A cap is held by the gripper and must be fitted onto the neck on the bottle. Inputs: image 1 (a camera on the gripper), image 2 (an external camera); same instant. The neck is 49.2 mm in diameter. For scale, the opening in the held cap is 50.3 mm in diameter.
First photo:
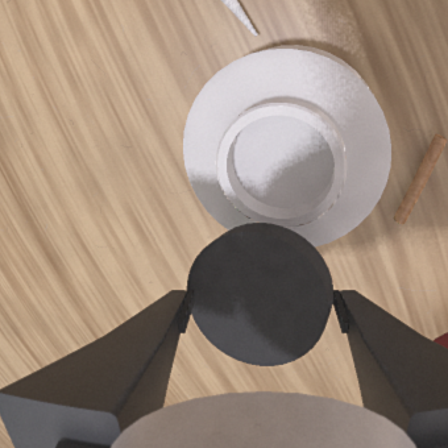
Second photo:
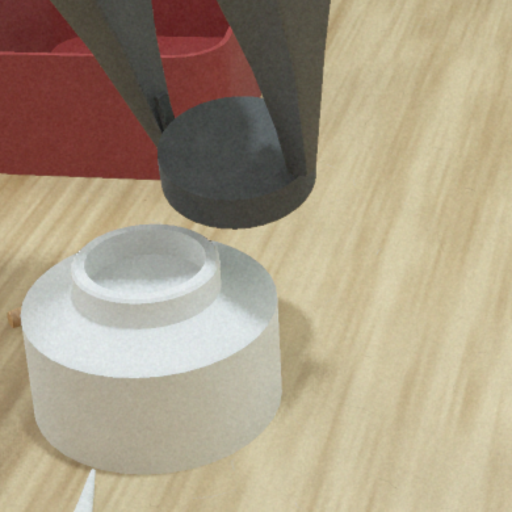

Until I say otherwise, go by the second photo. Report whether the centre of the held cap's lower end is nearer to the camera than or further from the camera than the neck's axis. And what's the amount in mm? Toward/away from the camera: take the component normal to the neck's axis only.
30 mm further
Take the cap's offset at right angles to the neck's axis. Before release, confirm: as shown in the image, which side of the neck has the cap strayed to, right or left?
Right
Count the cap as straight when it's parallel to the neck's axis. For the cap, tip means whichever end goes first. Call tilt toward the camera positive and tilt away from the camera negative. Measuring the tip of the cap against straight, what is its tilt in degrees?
-13.6°
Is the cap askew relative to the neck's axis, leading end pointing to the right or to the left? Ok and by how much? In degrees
1.9° right
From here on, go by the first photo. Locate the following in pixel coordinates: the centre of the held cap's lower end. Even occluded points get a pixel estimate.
(264, 289)
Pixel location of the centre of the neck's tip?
(279, 169)
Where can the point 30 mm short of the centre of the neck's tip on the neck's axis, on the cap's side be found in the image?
(267, 201)
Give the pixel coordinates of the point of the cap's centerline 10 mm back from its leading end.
(256, 299)
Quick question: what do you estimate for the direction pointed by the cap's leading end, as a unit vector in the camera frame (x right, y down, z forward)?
[0.29, -0.16, 0.94]
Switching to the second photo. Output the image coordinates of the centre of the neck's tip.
(144, 260)
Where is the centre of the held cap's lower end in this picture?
(238, 175)
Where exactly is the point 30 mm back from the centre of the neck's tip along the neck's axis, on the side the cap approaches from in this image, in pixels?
(137, 180)
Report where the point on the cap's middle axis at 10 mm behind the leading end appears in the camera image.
(236, 153)
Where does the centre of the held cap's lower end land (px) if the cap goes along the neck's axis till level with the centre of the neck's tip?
(240, 208)
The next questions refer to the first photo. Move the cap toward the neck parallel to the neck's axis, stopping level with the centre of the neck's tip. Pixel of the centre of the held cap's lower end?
(269, 271)
